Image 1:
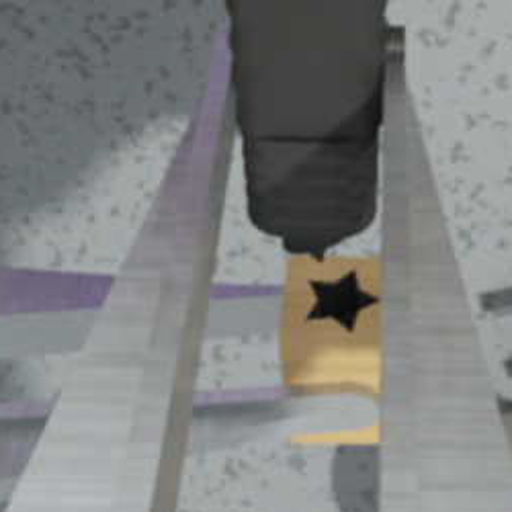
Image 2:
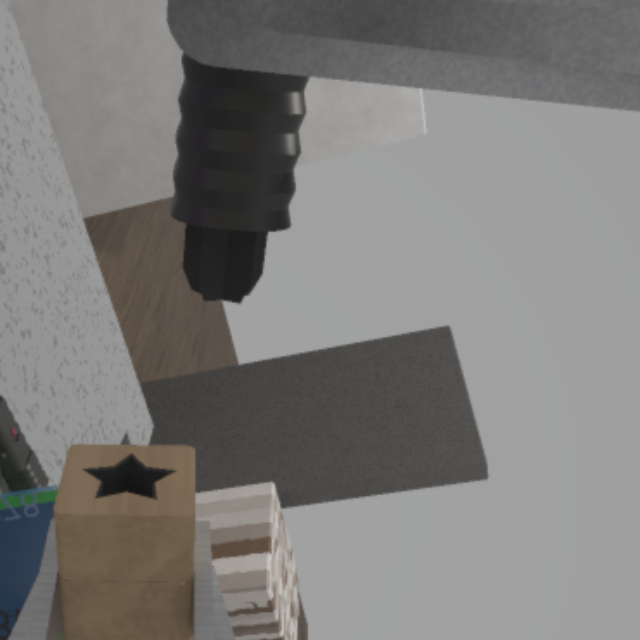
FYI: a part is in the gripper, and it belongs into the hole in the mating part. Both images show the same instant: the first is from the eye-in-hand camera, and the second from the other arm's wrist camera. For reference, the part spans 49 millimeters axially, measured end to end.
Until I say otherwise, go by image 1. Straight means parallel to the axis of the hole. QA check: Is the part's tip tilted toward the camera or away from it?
The tip is tilted 4° away from the camera.
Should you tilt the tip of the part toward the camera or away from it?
toward
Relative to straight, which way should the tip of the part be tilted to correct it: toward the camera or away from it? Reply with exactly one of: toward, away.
toward
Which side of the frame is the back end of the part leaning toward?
Right
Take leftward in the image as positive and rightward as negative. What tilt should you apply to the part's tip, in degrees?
-2°
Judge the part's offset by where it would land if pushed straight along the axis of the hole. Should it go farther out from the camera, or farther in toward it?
Farther out from the camera, 10.2 mm.
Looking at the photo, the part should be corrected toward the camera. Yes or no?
No
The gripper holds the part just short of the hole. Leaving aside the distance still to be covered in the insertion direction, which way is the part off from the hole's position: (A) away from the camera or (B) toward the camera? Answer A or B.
B
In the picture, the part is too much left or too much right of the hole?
Too much left
